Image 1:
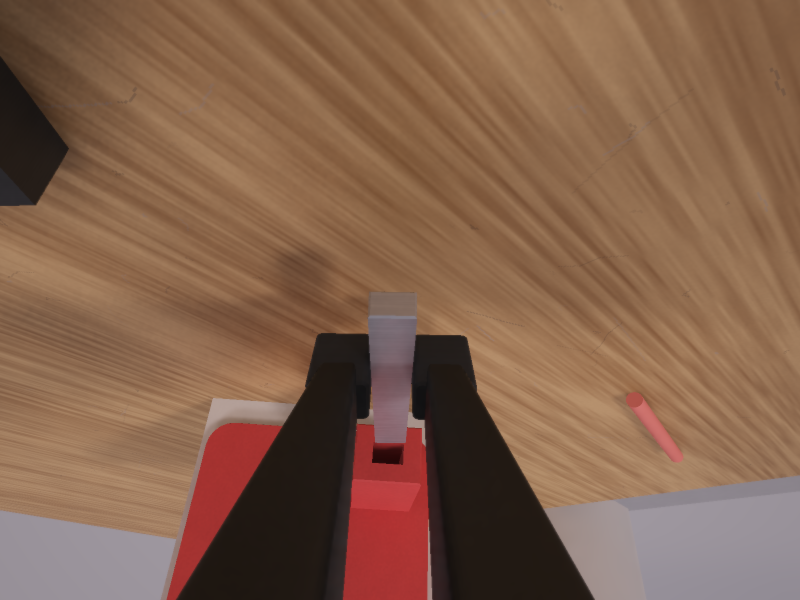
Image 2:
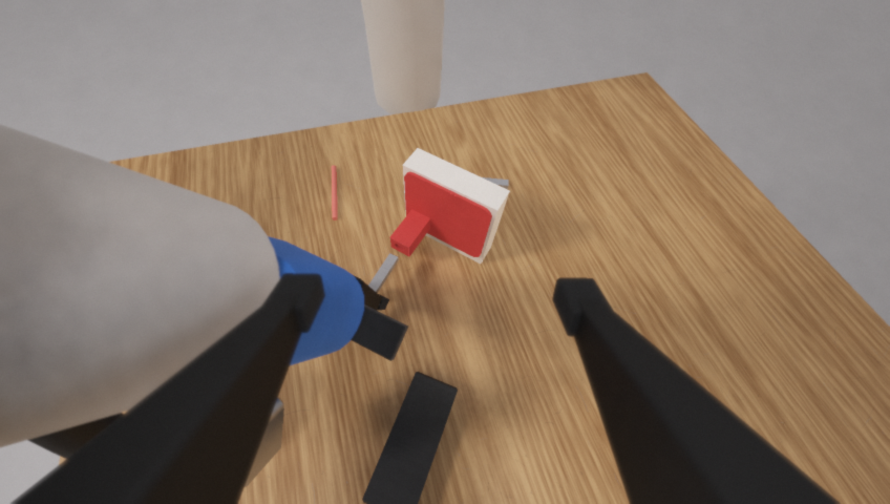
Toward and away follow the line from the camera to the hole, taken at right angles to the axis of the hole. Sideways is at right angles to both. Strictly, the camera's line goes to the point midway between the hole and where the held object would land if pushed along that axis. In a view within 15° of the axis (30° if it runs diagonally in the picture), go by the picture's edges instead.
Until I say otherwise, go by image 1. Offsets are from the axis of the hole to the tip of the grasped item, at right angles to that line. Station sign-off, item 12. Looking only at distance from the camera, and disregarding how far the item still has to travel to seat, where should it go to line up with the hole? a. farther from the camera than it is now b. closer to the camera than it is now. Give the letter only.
b
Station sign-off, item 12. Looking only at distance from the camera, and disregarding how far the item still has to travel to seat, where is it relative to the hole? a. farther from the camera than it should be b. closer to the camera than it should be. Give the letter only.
a
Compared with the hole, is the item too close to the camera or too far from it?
Too far
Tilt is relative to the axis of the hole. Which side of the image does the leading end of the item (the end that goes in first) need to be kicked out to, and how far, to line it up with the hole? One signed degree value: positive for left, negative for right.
3.5°
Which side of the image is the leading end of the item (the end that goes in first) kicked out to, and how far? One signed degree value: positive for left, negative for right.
-3.5°
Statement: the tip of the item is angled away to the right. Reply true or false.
true
